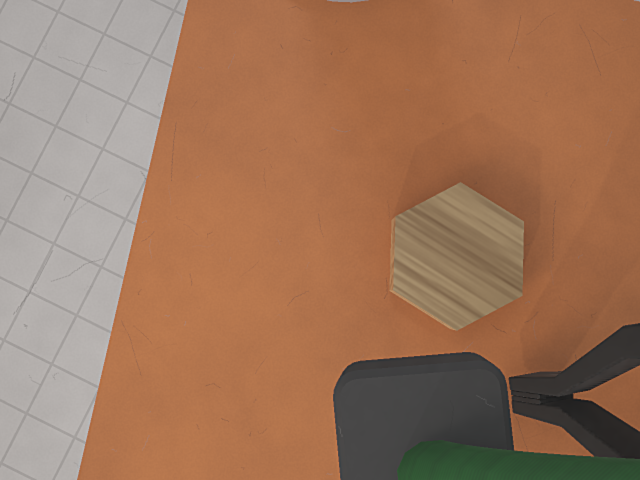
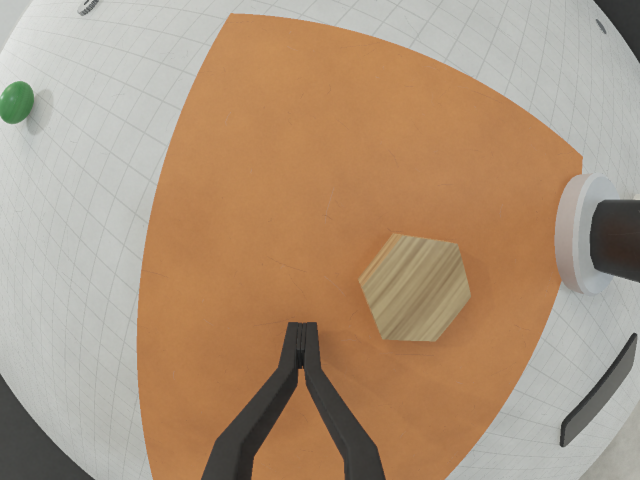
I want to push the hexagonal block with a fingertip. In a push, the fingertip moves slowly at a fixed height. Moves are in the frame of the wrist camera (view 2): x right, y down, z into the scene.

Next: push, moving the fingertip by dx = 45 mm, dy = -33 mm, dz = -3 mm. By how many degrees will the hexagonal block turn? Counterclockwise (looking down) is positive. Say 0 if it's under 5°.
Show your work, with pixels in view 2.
The push goes from [303, 333] to [397, 267].
In view 2, it goes mostly right.
The center of mass is at [416, 288].
The push's line passes above the center of mass.
Pushing right, above the center of mass, turns it clockwise.
Answer: -27

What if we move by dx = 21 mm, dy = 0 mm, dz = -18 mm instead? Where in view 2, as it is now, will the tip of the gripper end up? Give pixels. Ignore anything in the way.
[348, 346]

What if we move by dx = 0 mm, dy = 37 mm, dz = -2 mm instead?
[304, 396]
